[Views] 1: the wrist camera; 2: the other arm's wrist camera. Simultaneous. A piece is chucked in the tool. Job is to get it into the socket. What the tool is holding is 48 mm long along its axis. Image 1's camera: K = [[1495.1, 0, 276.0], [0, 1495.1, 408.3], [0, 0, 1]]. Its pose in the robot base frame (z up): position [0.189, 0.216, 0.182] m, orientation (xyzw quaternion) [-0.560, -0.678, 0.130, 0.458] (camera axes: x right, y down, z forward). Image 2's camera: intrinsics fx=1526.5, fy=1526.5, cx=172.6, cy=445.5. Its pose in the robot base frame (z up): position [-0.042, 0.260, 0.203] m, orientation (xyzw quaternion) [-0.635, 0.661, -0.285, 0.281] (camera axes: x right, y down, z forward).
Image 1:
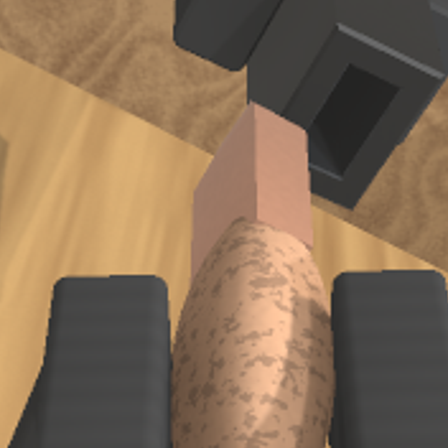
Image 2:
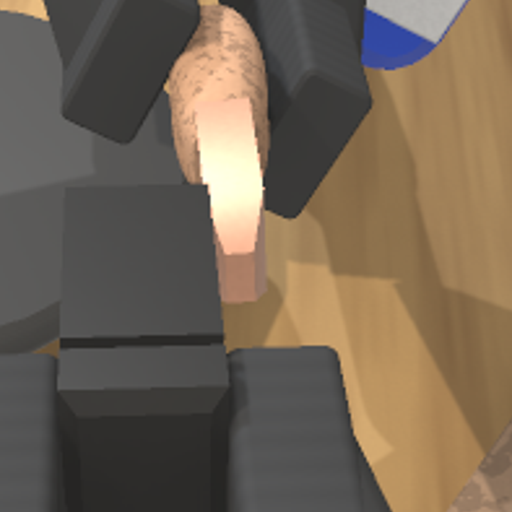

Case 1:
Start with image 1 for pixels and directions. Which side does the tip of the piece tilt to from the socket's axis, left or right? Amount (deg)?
0.4° right

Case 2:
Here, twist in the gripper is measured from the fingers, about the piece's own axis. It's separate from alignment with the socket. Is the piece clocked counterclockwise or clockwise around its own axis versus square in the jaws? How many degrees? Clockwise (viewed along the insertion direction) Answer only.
32.0° clockwise

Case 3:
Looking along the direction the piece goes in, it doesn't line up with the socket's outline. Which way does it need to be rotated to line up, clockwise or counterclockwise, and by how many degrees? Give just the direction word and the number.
counterclockwise 3.5

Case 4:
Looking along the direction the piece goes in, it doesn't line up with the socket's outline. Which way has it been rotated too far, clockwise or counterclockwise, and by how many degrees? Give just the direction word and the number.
clockwise 3.5

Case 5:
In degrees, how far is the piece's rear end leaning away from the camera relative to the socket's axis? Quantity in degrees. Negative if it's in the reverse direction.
0.5

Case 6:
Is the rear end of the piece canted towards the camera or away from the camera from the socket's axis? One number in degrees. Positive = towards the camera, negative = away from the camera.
-0.5

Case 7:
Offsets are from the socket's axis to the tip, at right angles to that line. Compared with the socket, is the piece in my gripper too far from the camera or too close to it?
It's too close to the camera.

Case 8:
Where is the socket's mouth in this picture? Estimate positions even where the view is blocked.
[345, 123]

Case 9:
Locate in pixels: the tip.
[248, 127]

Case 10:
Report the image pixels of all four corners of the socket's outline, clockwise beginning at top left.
[349, 65], [400, 89], [341, 178], [291, 156]

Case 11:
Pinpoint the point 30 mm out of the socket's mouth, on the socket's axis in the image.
[367, 321]

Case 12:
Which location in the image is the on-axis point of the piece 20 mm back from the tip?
[249, 257]

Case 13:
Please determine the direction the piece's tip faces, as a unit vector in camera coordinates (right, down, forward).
[-0.02, -0.68, 0.74]

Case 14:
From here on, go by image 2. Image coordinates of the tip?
[240, 278]

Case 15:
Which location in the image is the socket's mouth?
[139, 271]

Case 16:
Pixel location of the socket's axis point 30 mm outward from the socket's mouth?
[133, 102]

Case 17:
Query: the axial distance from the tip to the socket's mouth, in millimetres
3.0

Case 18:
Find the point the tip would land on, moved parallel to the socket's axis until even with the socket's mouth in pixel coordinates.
[242, 298]

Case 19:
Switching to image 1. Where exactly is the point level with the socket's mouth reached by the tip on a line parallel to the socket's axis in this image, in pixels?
[247, 110]
